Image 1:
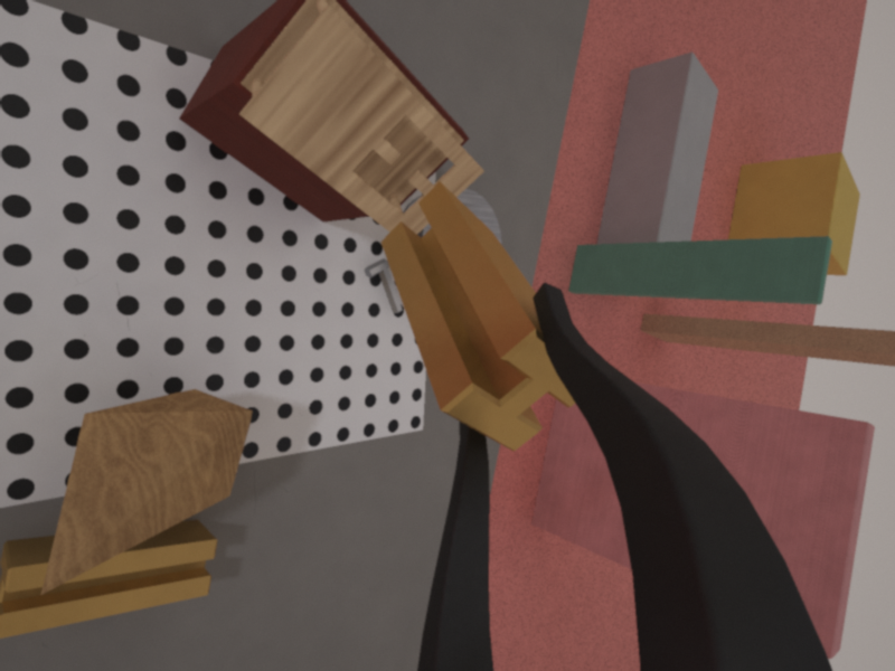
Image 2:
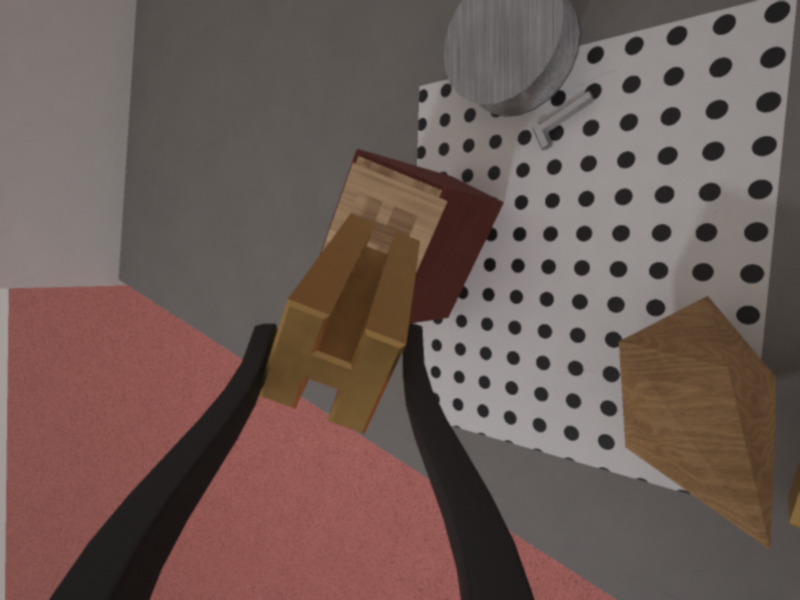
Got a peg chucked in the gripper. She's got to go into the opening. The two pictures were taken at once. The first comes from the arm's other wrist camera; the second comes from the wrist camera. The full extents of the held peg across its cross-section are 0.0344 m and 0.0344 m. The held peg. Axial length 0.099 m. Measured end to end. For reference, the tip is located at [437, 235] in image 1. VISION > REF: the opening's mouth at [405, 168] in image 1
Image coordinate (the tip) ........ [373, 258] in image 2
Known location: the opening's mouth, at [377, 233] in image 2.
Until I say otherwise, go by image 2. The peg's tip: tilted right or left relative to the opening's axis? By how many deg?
right, 5°
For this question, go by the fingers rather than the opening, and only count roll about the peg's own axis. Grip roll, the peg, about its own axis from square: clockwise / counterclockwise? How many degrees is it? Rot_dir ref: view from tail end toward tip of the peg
clockwise, 21°
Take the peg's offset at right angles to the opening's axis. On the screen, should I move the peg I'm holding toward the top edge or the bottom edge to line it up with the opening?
bottom
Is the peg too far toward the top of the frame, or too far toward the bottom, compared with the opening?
Too far toward the top
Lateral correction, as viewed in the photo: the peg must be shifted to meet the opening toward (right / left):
Left
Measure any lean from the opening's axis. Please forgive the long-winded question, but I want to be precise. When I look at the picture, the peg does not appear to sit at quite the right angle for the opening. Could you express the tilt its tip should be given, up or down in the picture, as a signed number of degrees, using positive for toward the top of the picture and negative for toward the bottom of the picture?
-2°
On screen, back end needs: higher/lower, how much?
Higher, 2°
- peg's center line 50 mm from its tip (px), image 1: [472, 301]
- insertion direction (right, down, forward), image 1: [-0.26, -0.67, 0.69]
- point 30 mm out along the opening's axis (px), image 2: [374, 246]
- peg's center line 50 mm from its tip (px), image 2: [356, 301]
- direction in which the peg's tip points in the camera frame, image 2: [0.08, -0.41, 0.91]
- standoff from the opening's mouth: 59 mm
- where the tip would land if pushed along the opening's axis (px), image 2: [378, 229]
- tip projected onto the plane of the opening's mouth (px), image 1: [408, 171]
